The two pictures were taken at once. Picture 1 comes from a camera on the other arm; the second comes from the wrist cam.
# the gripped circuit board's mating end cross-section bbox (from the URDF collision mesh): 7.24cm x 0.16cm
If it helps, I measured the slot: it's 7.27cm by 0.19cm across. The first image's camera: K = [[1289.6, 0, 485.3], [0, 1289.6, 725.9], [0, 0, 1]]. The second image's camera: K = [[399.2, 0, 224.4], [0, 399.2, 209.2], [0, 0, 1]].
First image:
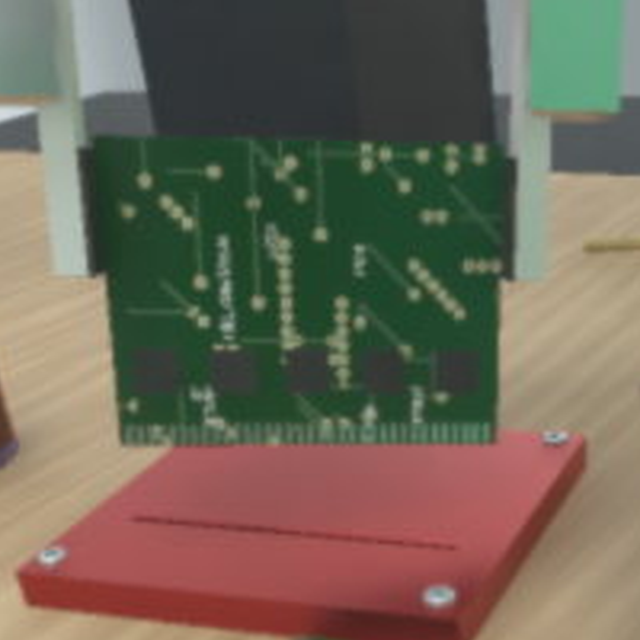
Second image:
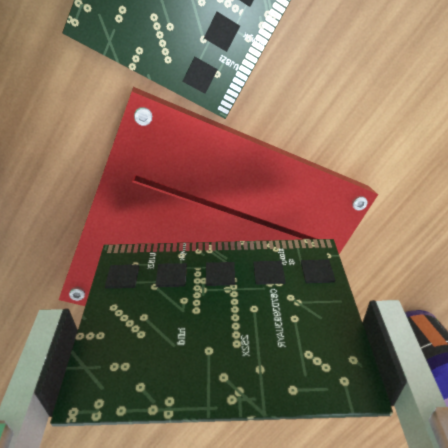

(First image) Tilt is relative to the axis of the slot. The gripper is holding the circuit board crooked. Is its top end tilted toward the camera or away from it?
away

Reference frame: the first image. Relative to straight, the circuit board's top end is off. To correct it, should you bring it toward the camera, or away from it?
toward

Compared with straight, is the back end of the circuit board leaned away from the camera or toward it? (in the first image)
Away from the camera

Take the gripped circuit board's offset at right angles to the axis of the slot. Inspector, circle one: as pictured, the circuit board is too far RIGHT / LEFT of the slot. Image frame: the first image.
Right

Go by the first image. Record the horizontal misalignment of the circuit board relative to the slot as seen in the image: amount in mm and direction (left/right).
7.7 mm right

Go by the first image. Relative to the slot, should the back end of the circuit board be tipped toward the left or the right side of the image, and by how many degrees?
Toward the left side, 7.8 degrees
